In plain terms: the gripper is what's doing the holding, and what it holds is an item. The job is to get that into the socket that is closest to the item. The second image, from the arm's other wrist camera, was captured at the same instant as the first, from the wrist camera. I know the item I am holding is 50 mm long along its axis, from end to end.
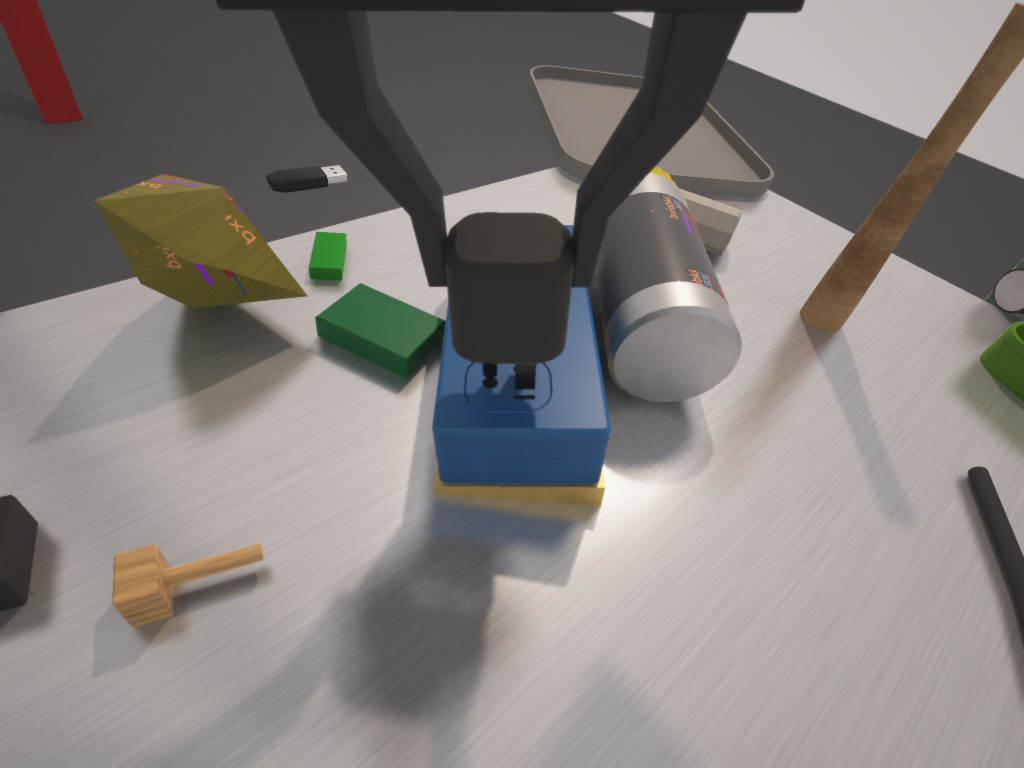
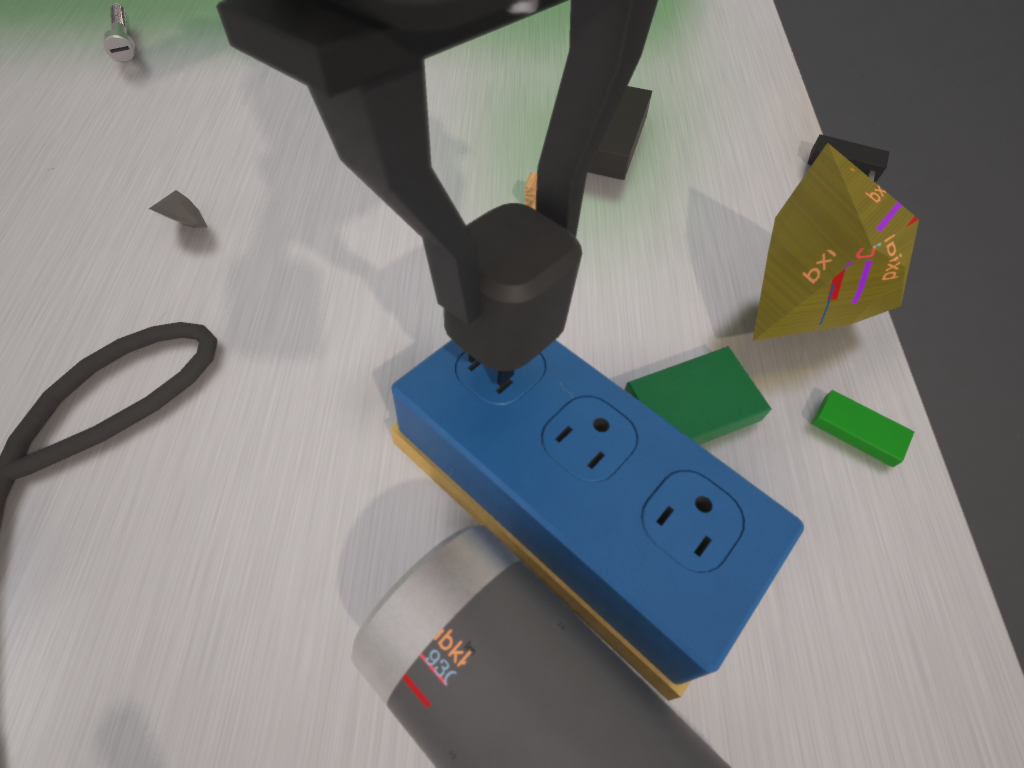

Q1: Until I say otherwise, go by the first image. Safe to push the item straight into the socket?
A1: Yes. It's lined up and straight, so slide it straight in.
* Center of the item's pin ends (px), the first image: (508, 374)
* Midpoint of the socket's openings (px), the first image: (508, 382)
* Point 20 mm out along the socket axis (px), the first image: (508, 336)
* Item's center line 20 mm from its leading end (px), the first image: (508, 326)
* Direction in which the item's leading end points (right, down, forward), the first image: [-0.01, 0.70, 0.71]
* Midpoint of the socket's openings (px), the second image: (500, 366)
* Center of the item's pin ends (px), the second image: (501, 359)
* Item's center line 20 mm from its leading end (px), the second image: (505, 319)
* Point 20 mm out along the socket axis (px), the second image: (504, 327)
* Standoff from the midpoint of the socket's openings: 3.8 mm
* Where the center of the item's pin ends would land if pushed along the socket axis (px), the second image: (501, 366)
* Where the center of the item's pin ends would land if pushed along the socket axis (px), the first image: (508, 382)
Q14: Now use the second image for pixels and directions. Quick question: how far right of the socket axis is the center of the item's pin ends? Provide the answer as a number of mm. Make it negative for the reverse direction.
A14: +0.1
